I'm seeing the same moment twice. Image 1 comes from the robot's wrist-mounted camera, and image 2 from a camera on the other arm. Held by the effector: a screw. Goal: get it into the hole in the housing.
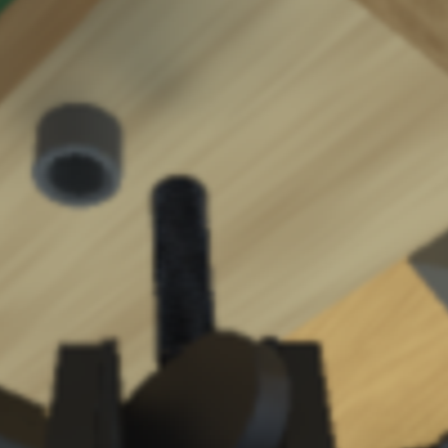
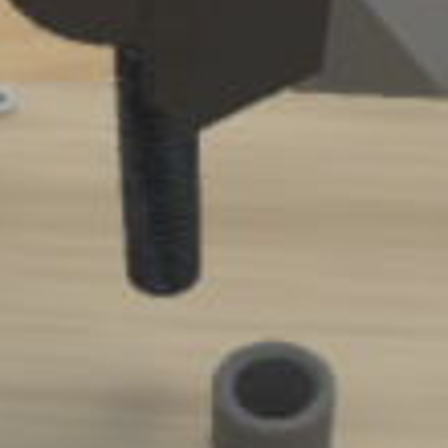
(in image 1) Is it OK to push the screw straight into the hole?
Not yet. Shift the screw 14 mm left and 4 mm to the far side. Then slide it straight in.
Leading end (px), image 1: [178, 192]
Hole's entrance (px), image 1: [76, 178]
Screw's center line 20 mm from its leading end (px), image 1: [184, 306]
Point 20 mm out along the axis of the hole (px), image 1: [69, 286]
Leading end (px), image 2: [164, 273]
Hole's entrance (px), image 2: [274, 383]
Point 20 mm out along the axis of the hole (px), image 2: [282, 239]
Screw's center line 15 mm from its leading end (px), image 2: [159, 157]
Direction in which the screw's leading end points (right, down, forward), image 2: [0.05, 0.61, 0.79]
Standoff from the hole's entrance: 6 mm
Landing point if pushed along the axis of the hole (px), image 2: [164, 315]
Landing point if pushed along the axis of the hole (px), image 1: [178, 161]
